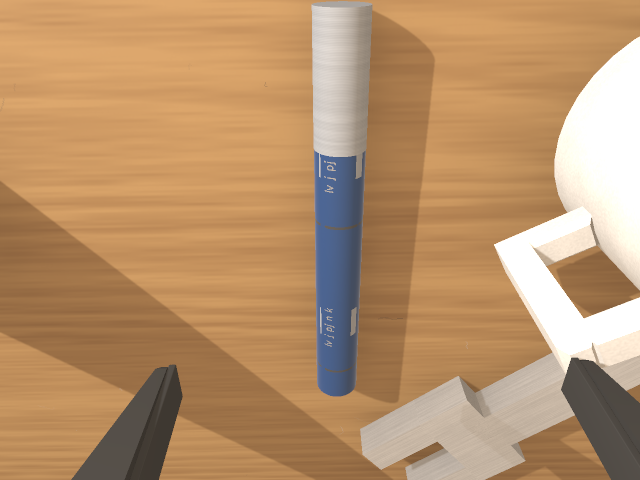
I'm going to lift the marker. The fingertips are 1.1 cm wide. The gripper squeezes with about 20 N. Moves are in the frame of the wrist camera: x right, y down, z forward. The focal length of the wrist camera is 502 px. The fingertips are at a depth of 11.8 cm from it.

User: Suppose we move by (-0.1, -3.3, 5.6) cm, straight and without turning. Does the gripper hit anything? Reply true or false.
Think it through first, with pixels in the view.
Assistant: Path of the gripper's tip: (372, 376) to (353, 236)
Height above the table: 7.0 cm to 0.4 cm
After 0.1 cm, a finger hits the mug at (573, 354).
Answer: true

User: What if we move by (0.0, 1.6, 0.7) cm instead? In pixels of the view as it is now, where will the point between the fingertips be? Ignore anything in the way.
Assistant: (370, 433)

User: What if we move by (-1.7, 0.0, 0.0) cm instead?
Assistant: (302, 376)

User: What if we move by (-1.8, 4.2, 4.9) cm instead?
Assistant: (303, 463)

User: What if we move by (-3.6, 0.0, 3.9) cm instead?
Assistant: (245, 342)

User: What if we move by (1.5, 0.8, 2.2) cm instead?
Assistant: (419, 384)

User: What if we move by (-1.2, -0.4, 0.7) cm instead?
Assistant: (321, 351)

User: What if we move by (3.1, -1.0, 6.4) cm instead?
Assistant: (439, 302)
